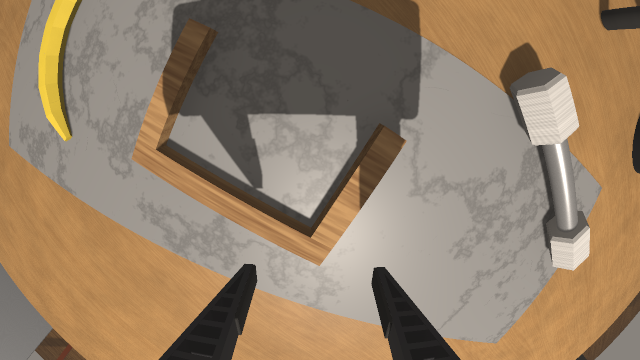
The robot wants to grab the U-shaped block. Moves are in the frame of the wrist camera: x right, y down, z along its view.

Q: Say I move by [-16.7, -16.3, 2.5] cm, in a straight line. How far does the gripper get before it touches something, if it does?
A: About 16.9 cm

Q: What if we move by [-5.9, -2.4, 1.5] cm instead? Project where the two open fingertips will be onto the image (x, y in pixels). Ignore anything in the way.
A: [174, 222] and [270, 229]

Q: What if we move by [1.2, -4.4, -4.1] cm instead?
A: [258, 200] and [423, 203]

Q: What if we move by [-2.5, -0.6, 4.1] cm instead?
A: [235, 244] and [326, 248]

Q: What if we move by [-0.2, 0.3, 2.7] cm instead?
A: [262, 264] and [361, 266]
